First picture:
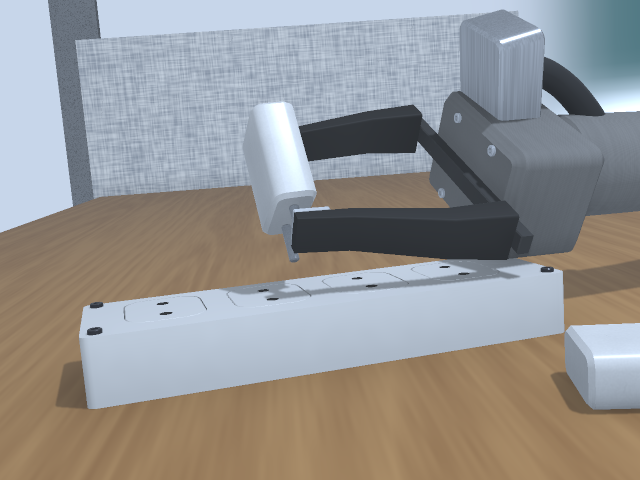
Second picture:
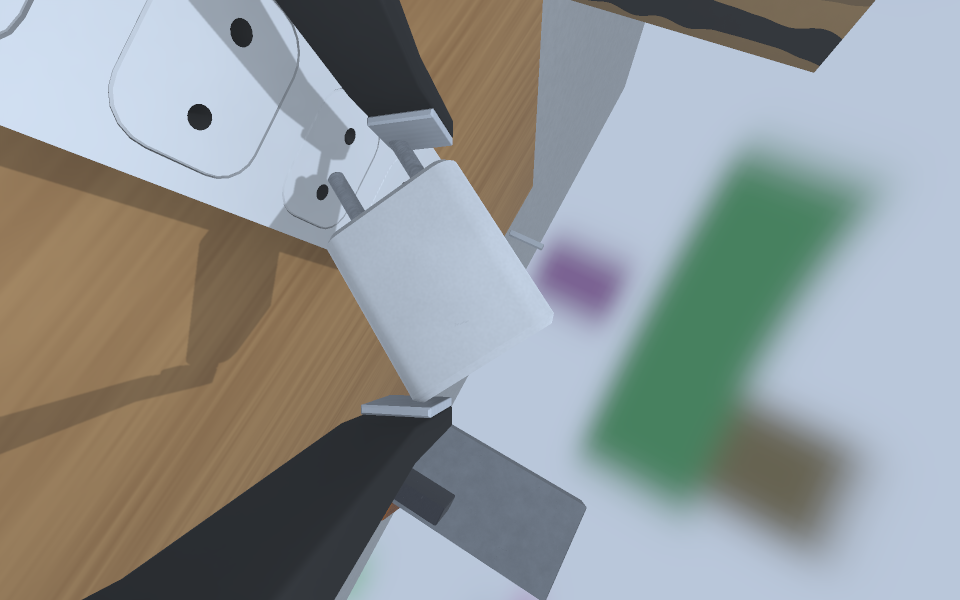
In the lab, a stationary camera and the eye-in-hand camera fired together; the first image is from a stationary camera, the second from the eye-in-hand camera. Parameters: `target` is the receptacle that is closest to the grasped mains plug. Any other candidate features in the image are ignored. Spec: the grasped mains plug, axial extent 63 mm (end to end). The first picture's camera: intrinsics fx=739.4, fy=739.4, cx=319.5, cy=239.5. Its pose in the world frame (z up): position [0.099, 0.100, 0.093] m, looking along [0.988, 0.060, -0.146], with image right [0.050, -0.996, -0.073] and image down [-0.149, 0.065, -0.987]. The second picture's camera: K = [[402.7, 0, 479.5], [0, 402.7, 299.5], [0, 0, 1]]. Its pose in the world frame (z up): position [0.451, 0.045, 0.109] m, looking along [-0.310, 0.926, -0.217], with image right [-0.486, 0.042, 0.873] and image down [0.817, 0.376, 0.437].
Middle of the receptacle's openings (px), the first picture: [267, 294]
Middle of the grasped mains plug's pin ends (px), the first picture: [298, 252]
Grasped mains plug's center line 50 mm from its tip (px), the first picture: [272, 149]
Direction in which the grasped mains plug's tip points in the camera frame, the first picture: [0.25, 0.90, -0.36]
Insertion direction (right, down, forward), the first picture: [0.07, 0.99, 0.15]
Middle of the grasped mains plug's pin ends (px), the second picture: [363, 155]
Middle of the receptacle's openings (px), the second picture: [336, 164]
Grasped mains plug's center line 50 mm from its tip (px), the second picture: [461, 316]
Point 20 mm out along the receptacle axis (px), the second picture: [390, 189]
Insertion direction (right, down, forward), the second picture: [-0.87, -0.44, 0.22]
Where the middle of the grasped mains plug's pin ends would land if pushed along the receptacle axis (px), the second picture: [312, 132]
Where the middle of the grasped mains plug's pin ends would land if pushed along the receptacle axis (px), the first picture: [302, 291]

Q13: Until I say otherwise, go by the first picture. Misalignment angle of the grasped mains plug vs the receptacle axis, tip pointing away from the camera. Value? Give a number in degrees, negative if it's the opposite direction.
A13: -30

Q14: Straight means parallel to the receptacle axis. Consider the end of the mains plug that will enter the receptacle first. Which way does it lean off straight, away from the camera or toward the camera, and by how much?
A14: Toward the camera, 30°

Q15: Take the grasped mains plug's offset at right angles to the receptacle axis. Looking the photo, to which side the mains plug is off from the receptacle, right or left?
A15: Right

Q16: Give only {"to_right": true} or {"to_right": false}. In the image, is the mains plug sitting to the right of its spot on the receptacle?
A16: {"to_right": true}

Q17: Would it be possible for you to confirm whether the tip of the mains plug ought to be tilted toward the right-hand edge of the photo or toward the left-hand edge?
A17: It ought to be tilted toward the left-hand edge.

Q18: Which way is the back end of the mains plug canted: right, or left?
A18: It's canted left.

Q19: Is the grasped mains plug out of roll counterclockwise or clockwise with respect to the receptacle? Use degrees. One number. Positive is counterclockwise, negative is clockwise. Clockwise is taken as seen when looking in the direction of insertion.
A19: 2

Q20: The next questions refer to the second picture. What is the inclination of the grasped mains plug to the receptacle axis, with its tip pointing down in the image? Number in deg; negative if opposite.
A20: -31

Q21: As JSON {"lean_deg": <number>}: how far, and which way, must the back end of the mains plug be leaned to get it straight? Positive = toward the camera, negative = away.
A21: {"lean_deg": -3}
